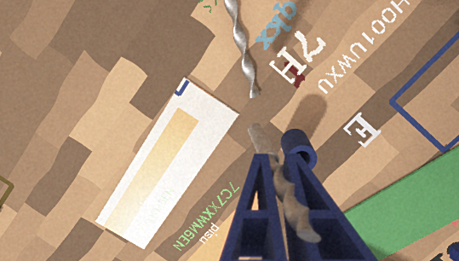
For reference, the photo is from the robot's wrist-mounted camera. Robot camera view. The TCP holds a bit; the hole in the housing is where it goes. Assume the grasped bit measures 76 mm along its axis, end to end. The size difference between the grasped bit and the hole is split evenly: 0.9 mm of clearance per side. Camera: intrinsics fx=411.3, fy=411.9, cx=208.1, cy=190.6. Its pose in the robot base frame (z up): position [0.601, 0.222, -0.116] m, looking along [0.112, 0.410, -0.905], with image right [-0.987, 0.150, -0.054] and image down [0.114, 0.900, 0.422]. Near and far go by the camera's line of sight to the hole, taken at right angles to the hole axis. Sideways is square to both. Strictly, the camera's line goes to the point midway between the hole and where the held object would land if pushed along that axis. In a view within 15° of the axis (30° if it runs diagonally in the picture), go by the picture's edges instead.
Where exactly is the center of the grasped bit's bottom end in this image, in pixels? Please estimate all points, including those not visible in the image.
[254, 129]

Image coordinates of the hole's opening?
[301, 159]

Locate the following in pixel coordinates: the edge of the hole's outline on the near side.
[299, 151]

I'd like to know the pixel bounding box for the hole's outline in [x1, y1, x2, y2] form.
[293, 151, 310, 167]

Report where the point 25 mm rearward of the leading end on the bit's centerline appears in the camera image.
[265, 151]

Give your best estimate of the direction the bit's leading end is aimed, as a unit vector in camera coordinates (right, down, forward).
[-0.03, -0.40, 0.92]

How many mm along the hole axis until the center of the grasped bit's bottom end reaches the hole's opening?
12.1 mm

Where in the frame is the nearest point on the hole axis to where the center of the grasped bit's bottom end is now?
[306, 171]

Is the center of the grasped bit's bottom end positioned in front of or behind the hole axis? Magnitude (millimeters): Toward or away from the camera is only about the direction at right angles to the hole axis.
21.8 mm in front

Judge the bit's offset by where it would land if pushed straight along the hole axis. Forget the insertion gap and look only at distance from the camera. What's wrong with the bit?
Too close to the camera.

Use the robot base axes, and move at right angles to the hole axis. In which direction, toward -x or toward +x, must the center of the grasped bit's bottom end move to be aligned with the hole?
-x

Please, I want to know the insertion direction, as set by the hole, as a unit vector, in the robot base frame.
[0.00, 0.00, -1.00]

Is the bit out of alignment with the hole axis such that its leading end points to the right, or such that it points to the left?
Left

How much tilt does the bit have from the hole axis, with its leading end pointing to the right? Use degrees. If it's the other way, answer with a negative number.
-5

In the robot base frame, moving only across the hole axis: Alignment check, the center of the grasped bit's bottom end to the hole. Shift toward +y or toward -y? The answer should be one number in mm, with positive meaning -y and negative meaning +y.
-18.6
